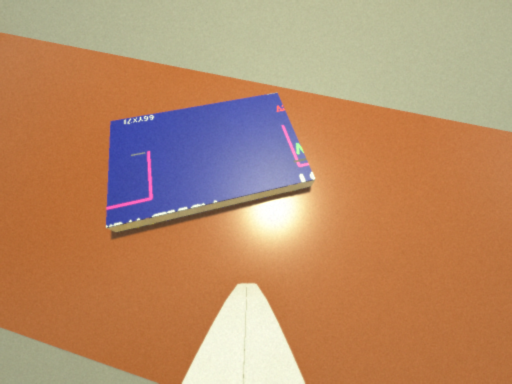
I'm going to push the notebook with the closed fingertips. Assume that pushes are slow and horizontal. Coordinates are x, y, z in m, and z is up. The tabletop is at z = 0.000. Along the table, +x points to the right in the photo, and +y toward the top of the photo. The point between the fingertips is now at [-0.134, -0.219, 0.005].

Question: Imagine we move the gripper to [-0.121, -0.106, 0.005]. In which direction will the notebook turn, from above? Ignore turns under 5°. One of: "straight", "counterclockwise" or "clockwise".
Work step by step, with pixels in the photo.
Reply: The push goes from [247, 287] to [266, 130].
In the photo, it goes mostly up.
The center of mass is at [208, 153].
The push's line passes right of the center of mass.
Pushing up, right of the center of mass, turns it counterclockwise.
Answer: counterclockwise
